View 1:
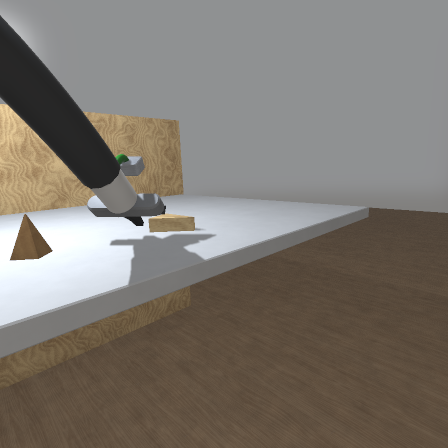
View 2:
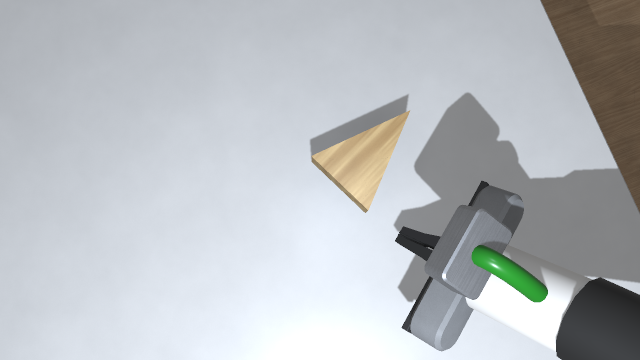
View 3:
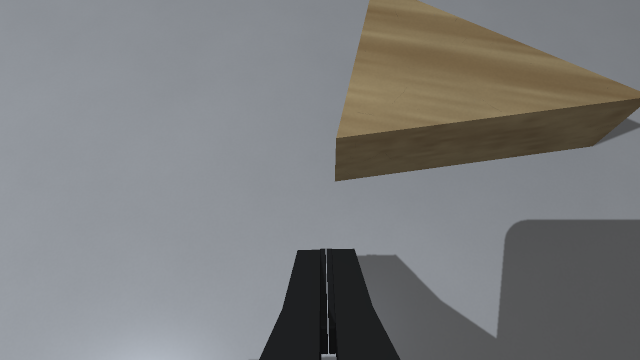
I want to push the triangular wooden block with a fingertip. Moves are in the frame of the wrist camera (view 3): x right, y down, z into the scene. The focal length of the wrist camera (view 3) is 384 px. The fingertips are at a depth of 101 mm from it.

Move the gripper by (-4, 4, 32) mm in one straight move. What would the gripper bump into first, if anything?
The table

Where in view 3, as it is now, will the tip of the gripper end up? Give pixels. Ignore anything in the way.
(312, 252)

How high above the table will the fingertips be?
-6 mm
